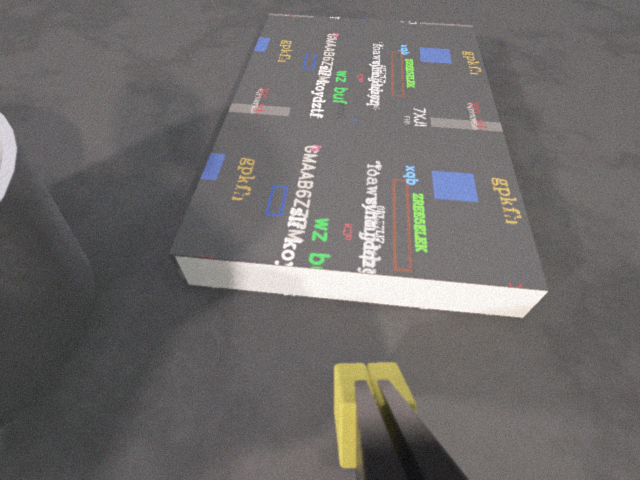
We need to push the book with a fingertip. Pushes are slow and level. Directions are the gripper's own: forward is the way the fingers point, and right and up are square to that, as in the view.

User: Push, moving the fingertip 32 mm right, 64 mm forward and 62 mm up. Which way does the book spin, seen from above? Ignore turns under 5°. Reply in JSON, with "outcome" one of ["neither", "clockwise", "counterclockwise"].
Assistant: {"outcome": "counterclockwise"}

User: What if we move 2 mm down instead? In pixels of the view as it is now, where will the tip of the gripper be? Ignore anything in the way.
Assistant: (365, 395)

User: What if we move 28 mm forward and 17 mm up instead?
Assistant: (354, 309)

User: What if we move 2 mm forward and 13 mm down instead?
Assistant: (364, 423)
